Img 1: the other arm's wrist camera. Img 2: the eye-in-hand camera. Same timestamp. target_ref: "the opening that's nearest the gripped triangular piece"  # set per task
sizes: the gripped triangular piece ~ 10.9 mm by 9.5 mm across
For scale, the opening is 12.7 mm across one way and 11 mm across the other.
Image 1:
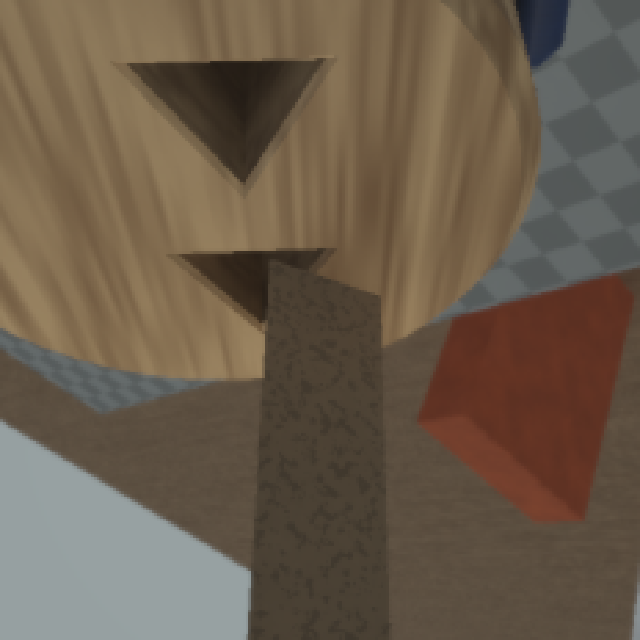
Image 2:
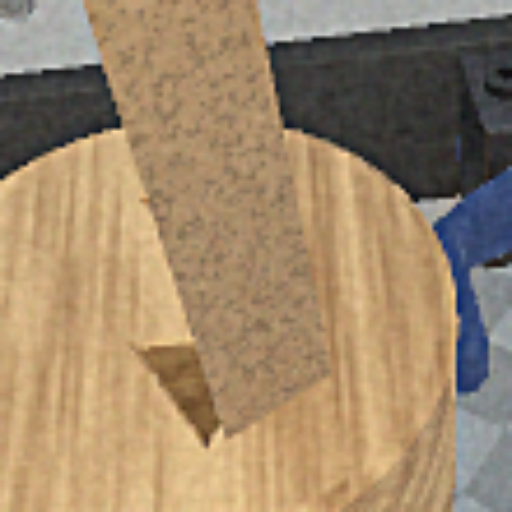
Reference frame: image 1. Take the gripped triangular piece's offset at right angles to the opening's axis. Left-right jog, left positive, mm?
4.8 mm

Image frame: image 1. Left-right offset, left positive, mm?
-4.8 mm

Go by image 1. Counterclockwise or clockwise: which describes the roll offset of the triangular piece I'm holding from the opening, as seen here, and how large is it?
Clockwise, 28.4°.

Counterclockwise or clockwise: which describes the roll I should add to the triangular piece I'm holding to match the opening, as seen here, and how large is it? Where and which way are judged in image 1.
Counterclockwise, 28.4°.

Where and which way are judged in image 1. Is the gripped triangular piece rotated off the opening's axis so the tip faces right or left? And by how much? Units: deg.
Right, 2.9°

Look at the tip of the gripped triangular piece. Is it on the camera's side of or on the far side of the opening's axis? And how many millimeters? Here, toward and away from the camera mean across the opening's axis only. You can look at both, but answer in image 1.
Far side, 1.9 mm

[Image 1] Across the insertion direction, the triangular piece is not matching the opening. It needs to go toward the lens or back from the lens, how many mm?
Toward the lens, 1.9 mm.
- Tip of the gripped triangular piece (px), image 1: [310, 296]
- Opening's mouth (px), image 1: [255, 281]
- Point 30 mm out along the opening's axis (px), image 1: [253, 629]
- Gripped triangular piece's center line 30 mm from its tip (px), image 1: [301, 637]
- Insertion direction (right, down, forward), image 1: [-0.05, -0.87, 0.49]
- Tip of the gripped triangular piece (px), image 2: [259, 383]
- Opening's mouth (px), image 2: [205, 371]
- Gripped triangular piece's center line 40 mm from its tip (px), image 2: [162, 29]
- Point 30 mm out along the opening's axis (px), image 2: [148, 126]
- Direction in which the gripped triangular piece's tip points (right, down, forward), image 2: [0.12, 0.62, 0.77]
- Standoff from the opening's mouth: 0.3 mm
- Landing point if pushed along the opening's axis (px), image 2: [260, 385]
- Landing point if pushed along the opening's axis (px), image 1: [310, 294]

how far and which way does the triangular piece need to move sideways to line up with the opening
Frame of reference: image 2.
4.4 mm left

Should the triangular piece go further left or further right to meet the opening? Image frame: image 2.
left
